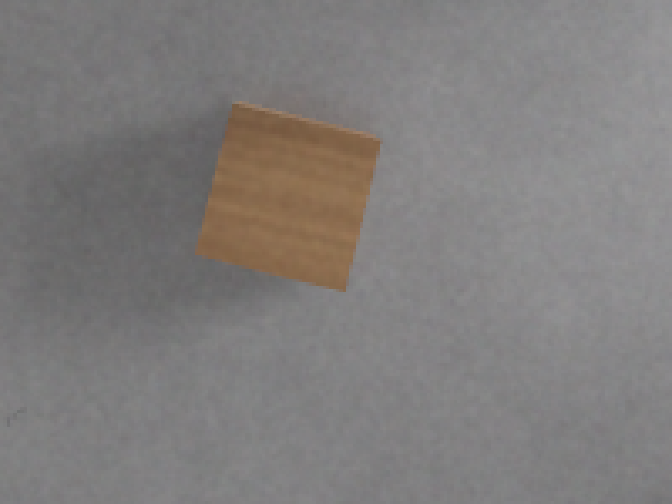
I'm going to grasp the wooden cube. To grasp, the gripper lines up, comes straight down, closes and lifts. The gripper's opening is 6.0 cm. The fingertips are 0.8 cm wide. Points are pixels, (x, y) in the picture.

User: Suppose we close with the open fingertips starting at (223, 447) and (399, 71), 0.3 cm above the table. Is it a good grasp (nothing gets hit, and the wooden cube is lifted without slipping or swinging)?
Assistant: Yes
